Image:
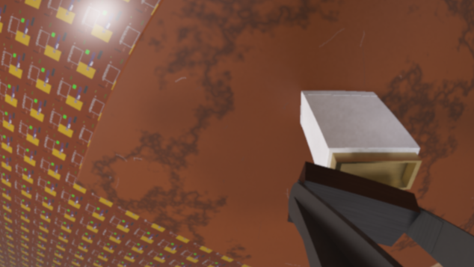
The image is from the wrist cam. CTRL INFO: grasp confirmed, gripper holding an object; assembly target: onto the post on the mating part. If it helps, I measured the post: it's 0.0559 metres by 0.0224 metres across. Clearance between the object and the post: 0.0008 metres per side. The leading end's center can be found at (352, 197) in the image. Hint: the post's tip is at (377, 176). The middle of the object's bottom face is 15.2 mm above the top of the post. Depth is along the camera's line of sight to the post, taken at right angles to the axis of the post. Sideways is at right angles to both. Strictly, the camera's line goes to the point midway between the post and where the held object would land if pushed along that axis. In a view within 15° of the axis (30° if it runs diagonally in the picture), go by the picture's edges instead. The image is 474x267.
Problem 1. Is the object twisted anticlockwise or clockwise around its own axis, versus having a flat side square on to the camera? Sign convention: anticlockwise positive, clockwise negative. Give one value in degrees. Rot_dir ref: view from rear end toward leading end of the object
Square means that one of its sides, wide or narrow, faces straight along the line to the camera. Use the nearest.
-31
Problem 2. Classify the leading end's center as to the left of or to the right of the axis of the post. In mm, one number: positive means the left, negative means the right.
17.4
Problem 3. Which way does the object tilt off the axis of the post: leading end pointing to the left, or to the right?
Right
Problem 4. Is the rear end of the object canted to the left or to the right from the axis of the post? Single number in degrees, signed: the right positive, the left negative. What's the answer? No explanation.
-9
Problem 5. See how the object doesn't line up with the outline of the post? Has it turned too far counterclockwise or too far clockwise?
clockwise
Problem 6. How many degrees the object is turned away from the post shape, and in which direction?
12° clockwise
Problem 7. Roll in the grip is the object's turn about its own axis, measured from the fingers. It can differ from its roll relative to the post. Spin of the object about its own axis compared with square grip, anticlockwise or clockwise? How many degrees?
3° anticlockwise
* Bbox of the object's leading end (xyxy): [289, 160, 414, 227]
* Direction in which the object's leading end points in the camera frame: [0.27, -0.70, 0.67]
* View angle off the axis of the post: 48°
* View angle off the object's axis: 45°
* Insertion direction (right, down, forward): [0.08, -0.71, 0.70]
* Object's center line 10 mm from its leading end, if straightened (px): (358, 212)
